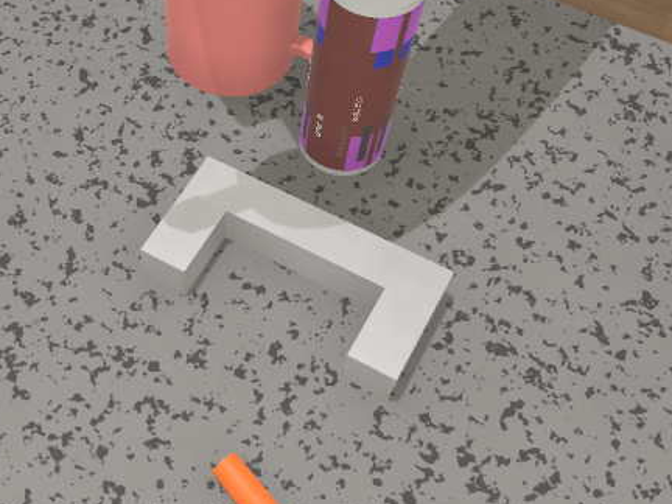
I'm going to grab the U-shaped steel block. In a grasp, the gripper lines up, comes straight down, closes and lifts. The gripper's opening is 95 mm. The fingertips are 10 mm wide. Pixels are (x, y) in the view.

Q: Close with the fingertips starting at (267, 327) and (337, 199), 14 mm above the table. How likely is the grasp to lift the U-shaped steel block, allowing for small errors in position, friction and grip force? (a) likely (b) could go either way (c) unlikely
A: b
